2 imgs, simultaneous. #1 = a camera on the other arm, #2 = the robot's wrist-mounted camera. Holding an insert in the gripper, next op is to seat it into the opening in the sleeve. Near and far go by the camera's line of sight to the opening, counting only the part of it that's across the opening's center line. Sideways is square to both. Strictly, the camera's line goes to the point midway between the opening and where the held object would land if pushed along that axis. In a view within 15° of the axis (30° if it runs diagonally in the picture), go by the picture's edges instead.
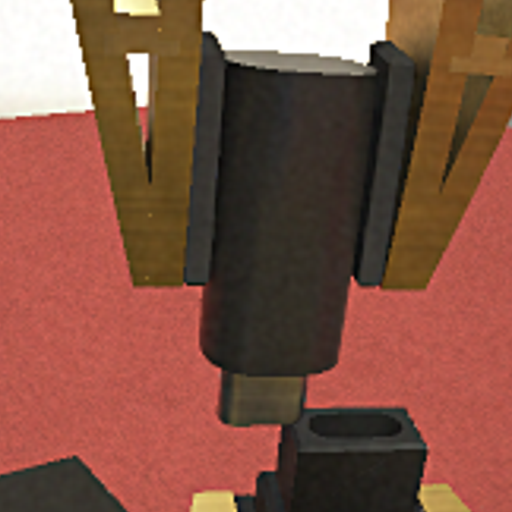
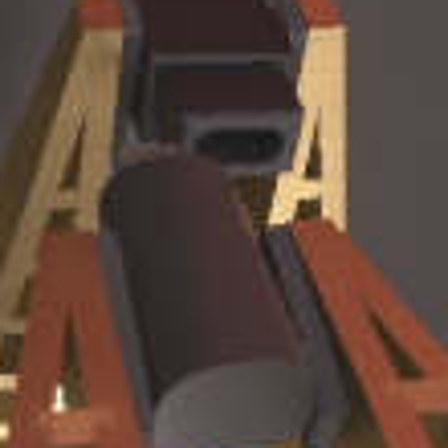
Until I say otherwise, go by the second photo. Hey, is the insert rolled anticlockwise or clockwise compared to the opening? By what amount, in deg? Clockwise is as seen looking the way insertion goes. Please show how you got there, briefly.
Across its tip, its midline runs from (108, 163) to (187, 154)
Matched to the opening, that would run from (108, 160) to (187, 157)
So it's rolled about 5° anticlockwise
So: anticlockwise, 5°

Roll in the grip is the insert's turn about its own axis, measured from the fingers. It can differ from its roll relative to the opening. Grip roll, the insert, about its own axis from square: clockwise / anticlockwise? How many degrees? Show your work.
Across its tip, its midline runs from (108, 163) to (187, 154)
Square in the fingers, that would run from (108, 160) to (187, 157)
So it's rolled about 5° anticlockwise
So: anticlockwise, 5°

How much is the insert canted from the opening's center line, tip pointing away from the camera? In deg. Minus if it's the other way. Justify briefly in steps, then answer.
If it were straight, the insert would be seen about 38° from end-on
It's seen about 38° from end-on
Its back end leans 38 - 38 = 0°
So: 0

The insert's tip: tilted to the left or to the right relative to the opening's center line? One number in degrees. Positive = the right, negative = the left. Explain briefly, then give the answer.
Tip at (148, 158)
30 mm back along its center line: (229, 394)
If it were straight, that would be at (221, 394)
The difference has a component of 7.4 px to the right
At about 13.75 px/mm, that's 7.4 / 13.75 = 0.5 mm
Its back end leans asin(0.5 / 30) = 1° that way, so its tip points to the left
So: -1

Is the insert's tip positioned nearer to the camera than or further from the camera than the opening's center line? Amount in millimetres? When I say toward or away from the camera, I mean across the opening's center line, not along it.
nearer, 3.6 mm

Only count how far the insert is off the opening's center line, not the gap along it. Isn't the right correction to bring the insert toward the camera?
No
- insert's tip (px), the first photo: (260, 417)
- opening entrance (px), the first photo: (355, 425)
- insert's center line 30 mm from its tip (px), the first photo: (296, 85)
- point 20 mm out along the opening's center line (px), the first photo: (384, 221)
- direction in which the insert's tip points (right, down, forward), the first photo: [-0.06, 0.91, 0.40]
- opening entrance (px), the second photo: (239, 147)
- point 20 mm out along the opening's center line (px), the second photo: (298, 285)
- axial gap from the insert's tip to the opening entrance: 1.2 mm
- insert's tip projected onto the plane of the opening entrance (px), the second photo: (146, 151)
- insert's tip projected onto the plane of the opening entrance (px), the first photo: (258, 428)
